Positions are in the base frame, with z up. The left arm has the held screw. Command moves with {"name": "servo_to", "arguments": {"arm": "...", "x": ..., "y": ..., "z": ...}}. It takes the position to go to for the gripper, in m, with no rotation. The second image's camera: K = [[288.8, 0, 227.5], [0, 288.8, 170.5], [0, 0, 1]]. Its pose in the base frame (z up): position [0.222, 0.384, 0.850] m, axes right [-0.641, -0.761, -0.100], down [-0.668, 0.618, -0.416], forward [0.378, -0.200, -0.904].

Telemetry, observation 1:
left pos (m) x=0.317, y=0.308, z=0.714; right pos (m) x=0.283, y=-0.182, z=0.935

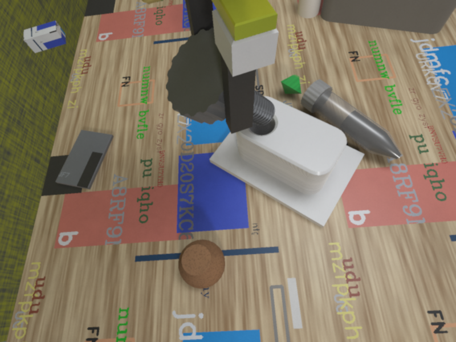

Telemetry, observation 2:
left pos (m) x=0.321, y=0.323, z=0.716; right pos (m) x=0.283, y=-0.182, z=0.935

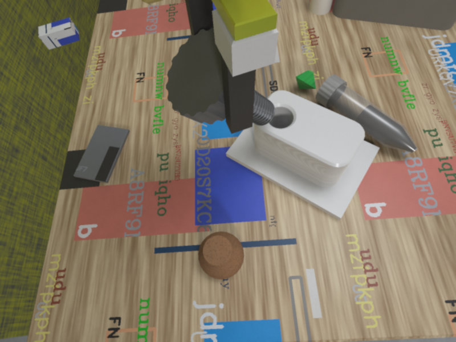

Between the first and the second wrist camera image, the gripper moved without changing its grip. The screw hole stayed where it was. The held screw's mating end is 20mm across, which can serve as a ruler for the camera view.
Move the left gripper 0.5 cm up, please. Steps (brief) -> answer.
Now at x=0.321, y=0.323, z=0.716
Move by x=0.000, y=0.000, z=0.005
x: 0.321 + 0.000 = 0.321
y: 0.323 + 0.000 = 0.323
z: 0.716 + 0.005 = 0.721
Answer: {"name": "servo_to", "arguments": {"arm": "left", "x": 0.321, "y": 0.323, "z": 0.721}}
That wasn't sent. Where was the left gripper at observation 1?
x=0.317, y=0.308, z=0.714
